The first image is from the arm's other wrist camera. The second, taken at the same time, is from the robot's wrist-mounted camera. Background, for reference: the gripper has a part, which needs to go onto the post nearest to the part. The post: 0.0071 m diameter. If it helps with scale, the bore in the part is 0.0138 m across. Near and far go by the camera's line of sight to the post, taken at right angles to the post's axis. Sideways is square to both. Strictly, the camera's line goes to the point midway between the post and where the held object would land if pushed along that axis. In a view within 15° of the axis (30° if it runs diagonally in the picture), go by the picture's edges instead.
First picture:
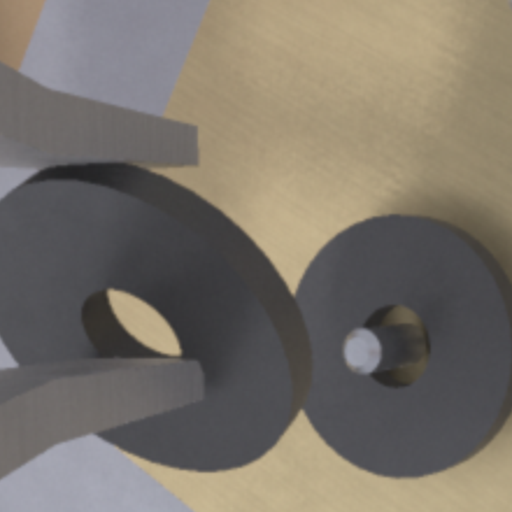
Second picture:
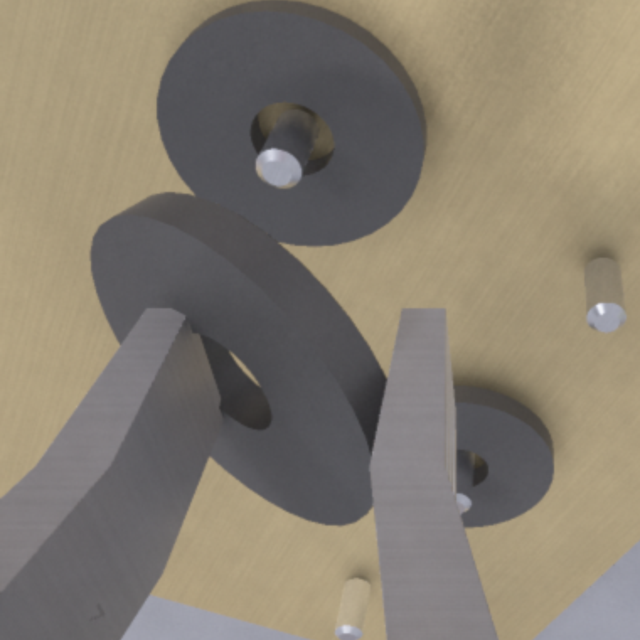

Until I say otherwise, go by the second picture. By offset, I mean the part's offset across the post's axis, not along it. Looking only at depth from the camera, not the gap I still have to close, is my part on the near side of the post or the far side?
It's on the near side.

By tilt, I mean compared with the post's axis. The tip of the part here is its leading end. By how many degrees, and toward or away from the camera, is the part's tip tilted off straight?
18 degrees, toward the camera.

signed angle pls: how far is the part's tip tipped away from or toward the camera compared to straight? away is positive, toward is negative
-18°

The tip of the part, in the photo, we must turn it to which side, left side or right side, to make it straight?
left

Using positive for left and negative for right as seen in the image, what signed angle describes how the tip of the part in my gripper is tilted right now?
-27°

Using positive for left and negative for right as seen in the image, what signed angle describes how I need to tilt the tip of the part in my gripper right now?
27°

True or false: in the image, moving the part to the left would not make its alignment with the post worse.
True
